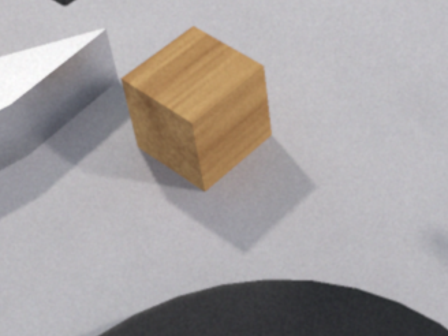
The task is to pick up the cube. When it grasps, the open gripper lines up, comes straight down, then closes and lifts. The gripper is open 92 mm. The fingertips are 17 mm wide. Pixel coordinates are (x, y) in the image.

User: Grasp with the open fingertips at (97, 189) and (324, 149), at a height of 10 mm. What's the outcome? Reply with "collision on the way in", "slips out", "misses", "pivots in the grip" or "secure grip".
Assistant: slips out
